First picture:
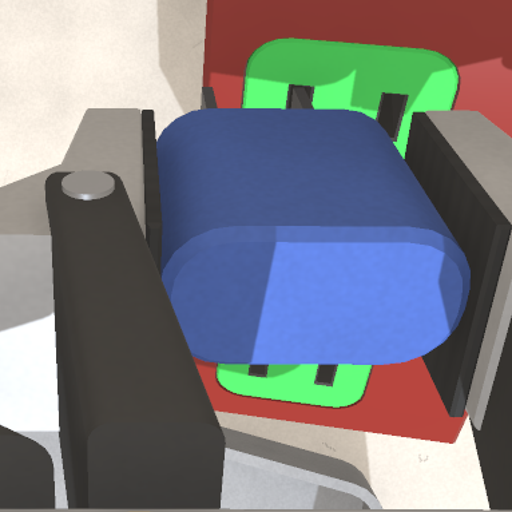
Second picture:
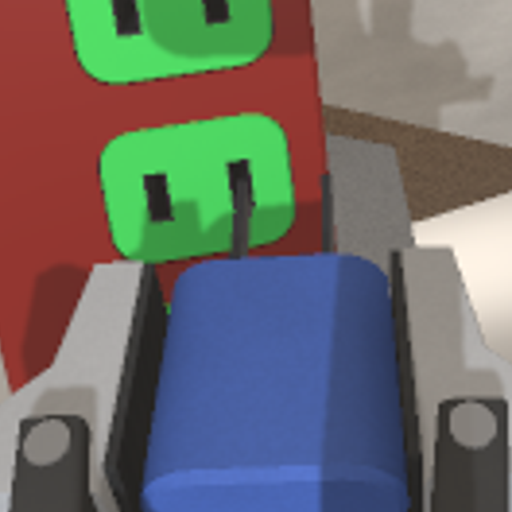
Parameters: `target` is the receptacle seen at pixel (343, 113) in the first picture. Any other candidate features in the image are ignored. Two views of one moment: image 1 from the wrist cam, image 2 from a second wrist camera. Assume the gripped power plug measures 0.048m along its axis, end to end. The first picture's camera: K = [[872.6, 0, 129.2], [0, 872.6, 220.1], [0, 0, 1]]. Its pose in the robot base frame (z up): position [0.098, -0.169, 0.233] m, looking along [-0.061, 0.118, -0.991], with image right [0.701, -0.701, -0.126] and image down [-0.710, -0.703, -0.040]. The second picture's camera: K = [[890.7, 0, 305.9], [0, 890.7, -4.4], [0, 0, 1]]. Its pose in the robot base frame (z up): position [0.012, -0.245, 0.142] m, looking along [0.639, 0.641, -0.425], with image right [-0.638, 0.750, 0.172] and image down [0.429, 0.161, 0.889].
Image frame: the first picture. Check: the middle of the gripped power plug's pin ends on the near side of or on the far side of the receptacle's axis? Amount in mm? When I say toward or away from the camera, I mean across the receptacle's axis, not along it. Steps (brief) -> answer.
The first picture: leading end at (250, 107), receptacle at (343, 113)
The second picture: leading end at (285, 190), receptacle at (199, 191)
Let g be the gap along the axis, d the offset away from the first picture's camera, and s the offset to the right in the first picture
s ≈ -12.9 mm
In the first picture it looks -1.2 mm out along the axis: 0.61 g + 0.79 d + 0.07 s = -1.2
In the second picture it looks 1.0 mm out along the axis: 0.49 g - 0.86 d + 0.14 s = 1.0
Solving: g = 2.2 mm, d = -2.0 mm
Final answer: 2.0 mm to the near side
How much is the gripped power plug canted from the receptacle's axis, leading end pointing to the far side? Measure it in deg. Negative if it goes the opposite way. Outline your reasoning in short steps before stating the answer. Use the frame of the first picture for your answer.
Leading end at (250, 107)
30 mm back along its center line: (284, 210)
If it were straight, that would be at (232, 263)
The difference has a component of 46.2 px to the near side
At about 6.15 px/mm, that's 46.2 / 6.15 = 7.5 mm
Its back end leans asin(7.5 / 30) = 14° that way, so its leading end points to the far side
Final answer: 14
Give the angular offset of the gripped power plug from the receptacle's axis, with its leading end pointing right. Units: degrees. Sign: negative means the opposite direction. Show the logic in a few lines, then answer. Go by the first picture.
Leading end at (250, 107)
30 mm back along its center line: (284, 210)
If it were straight, that would be at (232, 263)
The difference has a component of 50.6 px right
At about 8.86 px/mm, that's 50.6 / 8.86 = 5.7 mm
Its back end leans asin(5.7 / 30) = 11° that way, so its leading end points left
Final answer: -11
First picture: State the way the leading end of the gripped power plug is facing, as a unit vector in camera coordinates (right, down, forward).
[0.00, -0.49, 0.87]
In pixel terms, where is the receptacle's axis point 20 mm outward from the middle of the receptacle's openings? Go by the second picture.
(204, 266)
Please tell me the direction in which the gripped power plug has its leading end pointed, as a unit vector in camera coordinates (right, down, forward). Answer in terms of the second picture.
[0.01, -0.55, 0.84]
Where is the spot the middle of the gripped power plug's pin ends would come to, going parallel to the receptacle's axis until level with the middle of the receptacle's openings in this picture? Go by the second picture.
(284, 183)
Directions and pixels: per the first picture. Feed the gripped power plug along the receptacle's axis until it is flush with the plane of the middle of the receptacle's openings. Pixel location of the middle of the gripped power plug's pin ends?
(251, 98)
